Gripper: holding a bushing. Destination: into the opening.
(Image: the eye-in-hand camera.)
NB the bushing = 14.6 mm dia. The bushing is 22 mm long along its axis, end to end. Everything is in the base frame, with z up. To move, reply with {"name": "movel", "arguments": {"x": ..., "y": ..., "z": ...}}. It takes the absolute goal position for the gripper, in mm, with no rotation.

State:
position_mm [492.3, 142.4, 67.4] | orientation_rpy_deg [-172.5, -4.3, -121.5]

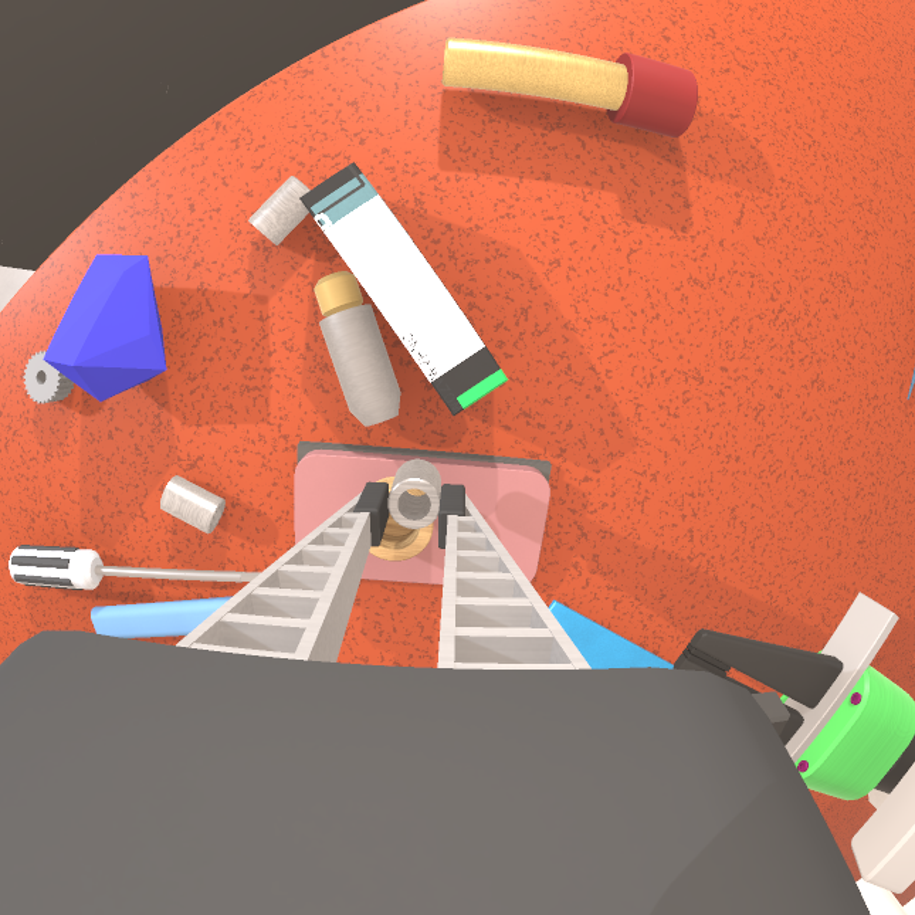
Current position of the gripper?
[492.3, 142.4, 67.4]
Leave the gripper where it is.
{"name": "movel", "arguments": {"x": 492.3, "y": 142.4, "z": 67.4}}
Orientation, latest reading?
[-172.5, -4.3, -121.5]
